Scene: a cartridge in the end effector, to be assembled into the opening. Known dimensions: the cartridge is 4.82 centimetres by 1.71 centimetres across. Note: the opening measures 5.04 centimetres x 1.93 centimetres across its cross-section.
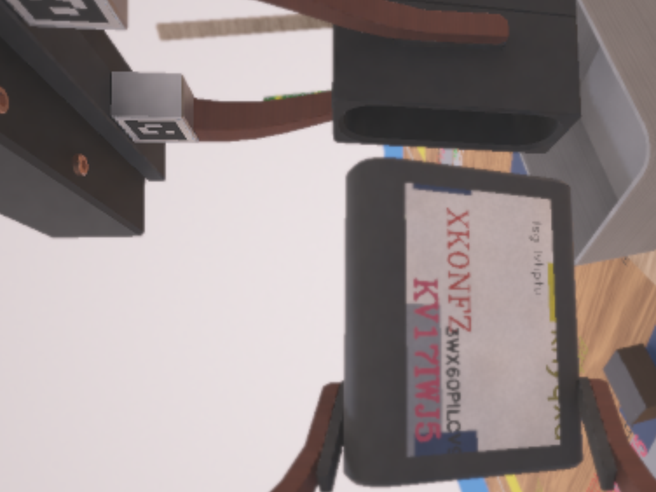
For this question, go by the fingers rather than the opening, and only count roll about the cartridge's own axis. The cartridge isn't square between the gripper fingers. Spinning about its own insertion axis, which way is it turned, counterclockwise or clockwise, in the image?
clockwise
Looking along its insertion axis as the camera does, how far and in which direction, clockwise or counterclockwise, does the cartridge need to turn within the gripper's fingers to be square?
It needs to turn 25° counterclockwise in the fingers.
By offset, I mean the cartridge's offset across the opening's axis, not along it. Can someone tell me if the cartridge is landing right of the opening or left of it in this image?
It's landing right of it.
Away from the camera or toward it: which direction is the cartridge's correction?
Away from the camera.
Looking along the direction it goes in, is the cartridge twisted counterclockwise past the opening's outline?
No.
